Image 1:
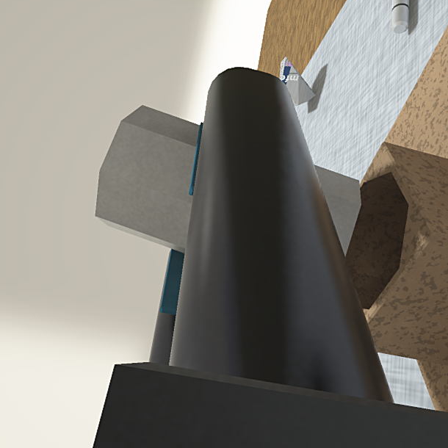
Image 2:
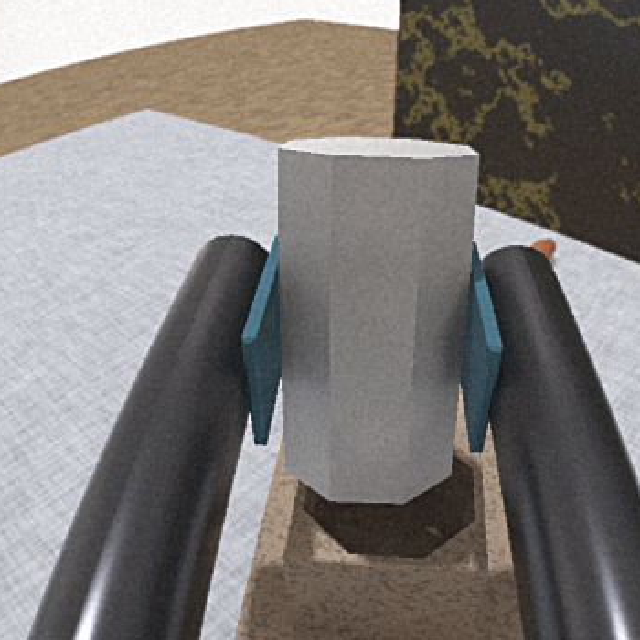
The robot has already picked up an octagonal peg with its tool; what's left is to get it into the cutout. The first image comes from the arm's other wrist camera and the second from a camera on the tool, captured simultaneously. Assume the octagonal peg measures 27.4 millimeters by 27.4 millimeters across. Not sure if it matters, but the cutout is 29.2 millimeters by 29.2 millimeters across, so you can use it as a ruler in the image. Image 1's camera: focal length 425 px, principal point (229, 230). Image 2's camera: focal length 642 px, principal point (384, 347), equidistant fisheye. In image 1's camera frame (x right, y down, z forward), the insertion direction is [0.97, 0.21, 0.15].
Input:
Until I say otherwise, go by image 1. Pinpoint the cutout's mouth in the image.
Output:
(366, 241)

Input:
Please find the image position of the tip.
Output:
(334, 241)

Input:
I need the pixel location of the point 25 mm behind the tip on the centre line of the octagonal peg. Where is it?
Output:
(232, 205)

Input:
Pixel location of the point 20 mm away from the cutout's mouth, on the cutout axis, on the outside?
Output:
(279, 221)

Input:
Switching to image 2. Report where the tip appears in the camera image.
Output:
(368, 454)

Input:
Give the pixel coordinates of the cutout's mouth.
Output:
(390, 488)

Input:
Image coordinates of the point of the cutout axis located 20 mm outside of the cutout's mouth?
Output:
(396, 402)

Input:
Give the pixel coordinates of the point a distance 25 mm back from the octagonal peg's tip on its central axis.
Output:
(372, 318)

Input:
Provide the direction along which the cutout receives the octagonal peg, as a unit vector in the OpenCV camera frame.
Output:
[-0.04, 0.81, 0.59]

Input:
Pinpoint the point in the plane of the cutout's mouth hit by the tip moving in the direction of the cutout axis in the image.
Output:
(368, 474)

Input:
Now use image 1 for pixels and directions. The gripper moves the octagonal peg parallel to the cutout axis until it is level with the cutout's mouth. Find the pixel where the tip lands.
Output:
(354, 246)

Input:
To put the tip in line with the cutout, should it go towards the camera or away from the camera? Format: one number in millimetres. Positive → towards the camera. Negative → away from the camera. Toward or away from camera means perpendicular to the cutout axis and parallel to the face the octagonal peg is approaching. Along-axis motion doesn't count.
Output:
5

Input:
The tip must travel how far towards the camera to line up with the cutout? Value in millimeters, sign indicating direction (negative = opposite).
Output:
5

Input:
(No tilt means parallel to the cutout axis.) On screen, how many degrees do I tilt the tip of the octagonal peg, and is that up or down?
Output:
6.7°, up

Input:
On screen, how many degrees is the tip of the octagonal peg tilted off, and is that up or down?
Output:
6.7°, down

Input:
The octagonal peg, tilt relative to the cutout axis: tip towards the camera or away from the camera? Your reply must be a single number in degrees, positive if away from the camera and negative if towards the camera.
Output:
-10.7

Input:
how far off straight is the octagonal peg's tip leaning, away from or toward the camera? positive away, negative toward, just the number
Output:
-10.7°

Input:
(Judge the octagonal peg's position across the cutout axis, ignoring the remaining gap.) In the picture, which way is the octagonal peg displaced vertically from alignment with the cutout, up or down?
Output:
Down

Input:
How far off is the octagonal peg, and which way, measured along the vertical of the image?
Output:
2 mm toward the bottom
